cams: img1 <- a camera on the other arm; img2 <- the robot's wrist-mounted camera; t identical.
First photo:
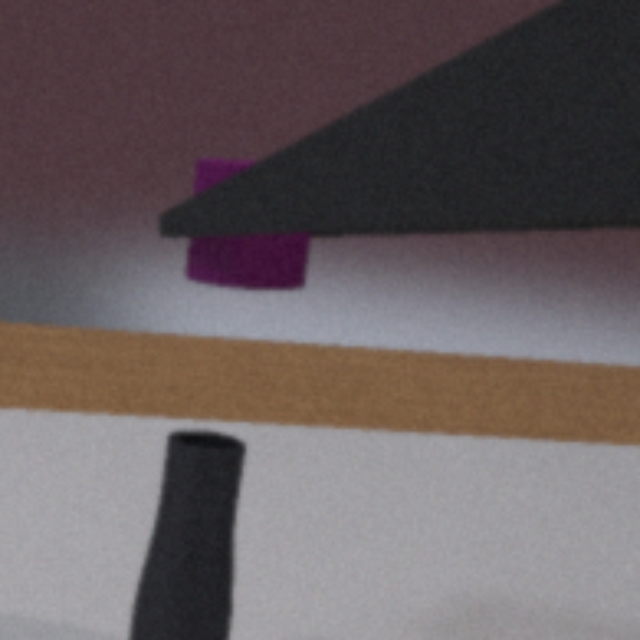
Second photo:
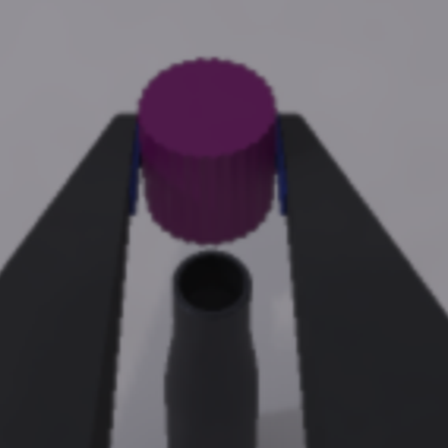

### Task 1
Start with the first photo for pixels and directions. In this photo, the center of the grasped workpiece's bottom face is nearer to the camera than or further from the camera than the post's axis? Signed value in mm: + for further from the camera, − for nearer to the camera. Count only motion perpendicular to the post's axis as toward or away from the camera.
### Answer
-3
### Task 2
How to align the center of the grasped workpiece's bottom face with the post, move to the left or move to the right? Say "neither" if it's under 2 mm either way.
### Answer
left
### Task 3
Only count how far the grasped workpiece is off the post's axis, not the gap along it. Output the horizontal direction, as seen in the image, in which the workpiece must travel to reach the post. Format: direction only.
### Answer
left
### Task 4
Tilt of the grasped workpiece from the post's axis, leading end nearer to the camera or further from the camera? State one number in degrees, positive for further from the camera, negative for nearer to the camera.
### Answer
0
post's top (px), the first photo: (207, 440)
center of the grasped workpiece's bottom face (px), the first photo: (244, 281)
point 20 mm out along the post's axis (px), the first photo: (221, 339)
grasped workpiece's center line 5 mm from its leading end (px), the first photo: (247, 254)
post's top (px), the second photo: (211, 282)
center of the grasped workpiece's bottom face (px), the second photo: (209, 193)
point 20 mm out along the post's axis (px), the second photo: (211, 217)
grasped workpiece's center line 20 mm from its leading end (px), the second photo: (207, 110)
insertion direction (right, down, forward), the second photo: [0.00, 0.75, 0.66]
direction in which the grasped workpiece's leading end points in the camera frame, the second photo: [0.02, 0.77, 0.64]
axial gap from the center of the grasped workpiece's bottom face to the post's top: 32 mm
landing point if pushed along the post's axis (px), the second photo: (209, 300)
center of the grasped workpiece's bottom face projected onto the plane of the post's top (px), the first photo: (220, 445)
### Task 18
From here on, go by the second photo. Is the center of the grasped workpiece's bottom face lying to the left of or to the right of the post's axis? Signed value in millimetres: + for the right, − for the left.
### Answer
0
